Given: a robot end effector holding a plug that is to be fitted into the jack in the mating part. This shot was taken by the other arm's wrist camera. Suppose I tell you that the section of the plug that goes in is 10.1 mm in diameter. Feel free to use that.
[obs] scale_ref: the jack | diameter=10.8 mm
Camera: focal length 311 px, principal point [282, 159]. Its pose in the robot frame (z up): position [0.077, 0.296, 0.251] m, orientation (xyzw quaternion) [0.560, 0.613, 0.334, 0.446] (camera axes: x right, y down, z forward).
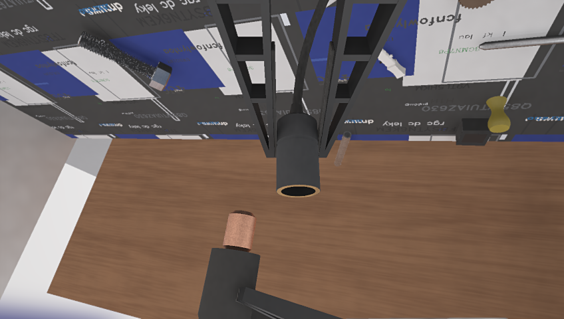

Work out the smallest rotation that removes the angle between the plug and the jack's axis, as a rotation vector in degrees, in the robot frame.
[-8, -1, 0]
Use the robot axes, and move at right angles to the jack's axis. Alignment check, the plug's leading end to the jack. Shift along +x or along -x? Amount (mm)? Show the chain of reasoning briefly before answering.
Move right ≈ 18.2 mm, along [0.07, 0.98, -0.17]
Move farther from the camera ≈ -20.5 mm, along [1.00, -0.07, 0.01]
x: 18.2 × 0.07 + -20.5 × 1.0 = -19.2 mm
=> 19.2 mm -x
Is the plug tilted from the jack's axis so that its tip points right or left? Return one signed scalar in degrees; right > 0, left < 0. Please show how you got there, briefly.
Tip at [243, 212]
30 mm back along its center line: [227, 302]
If it were straight, that would be at [239, 303]
The difference has a component of 12.3 px left
At about 3.06 px/mm, that's 12.3 / 3.06 = 4.0 mm
Its back end leans asin(4.0 / 30) = 8° that way, so its tip points right
=> 8
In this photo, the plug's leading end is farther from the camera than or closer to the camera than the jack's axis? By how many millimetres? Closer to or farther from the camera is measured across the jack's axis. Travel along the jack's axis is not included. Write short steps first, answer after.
Tip at [243, 212], jack at [298, 191]
Gap along the axis ≈ 2.1 mm
Pushed straight in, it lands at [243, 207]
Its miss has a component of 16.1 px farther from the camera
Scale that way ≈ 0.79 px/mm
Offset = 16.1 / 0.79 = 20.4 mm
=> 20.4 mm farther
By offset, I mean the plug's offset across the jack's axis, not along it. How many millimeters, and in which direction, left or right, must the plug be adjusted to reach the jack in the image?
18.2 mm, right
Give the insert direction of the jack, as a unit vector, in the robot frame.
[0.00, -0.17, -0.99]
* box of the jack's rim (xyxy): [281, 186, 315, 196]
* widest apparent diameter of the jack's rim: 35 px
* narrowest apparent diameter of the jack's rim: 10 px
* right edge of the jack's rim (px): [315, 191]
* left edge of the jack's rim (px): [280, 191]
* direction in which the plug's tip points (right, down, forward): [0.13, -0.92, 0.37]
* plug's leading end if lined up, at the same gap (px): [298, 198]
